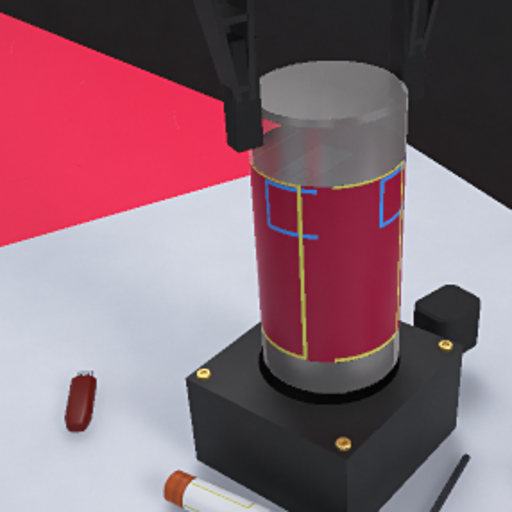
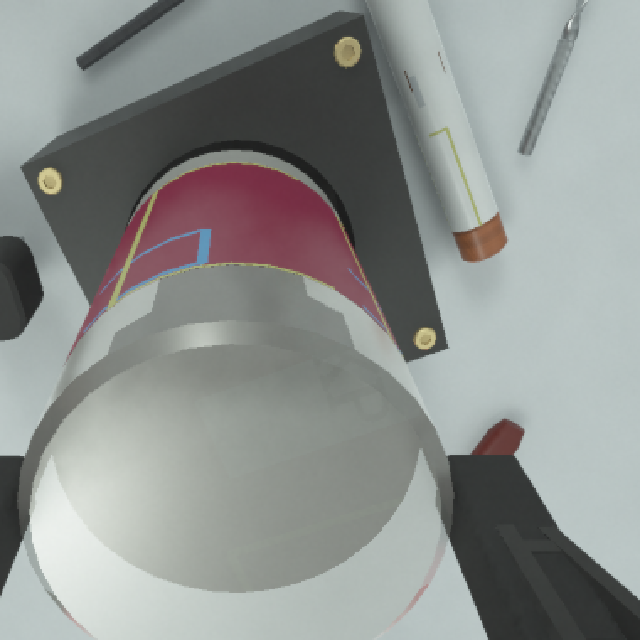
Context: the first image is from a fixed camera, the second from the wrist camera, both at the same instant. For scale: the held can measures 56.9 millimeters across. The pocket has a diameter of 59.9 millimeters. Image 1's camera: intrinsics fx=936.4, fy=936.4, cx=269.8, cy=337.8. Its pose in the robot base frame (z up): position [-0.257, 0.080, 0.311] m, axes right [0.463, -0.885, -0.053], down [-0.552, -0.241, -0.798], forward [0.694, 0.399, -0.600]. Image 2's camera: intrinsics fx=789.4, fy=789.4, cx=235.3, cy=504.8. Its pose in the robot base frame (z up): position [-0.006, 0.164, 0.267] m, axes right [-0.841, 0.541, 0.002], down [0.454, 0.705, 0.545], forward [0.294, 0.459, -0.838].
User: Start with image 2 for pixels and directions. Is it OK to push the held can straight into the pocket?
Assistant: Yes. It's lined up and straight, so push it straight in.
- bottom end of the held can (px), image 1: [330, 353]
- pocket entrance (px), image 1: [328, 358]
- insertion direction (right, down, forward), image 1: [0.05, 0.80, 0.60]
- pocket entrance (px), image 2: [238, 267]
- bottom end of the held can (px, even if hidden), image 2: [235, 269]
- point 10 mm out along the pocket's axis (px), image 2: [239, 279]
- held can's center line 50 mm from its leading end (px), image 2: [235, 344]
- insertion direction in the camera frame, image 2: [0.00, -0.55, 0.84]
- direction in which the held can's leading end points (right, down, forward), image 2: [0.00, -0.55, 0.84]
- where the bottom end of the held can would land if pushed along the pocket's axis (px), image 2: [235, 267]
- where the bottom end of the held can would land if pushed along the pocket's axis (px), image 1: [330, 357]

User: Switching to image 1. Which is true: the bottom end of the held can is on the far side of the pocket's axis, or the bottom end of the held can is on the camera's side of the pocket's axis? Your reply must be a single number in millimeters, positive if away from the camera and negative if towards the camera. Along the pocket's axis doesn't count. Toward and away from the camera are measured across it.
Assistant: 0.4

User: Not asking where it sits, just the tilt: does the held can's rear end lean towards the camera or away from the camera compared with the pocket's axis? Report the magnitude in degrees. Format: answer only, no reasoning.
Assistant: 0°

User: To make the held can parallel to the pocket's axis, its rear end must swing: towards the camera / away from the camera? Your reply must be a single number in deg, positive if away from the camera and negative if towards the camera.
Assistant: 0
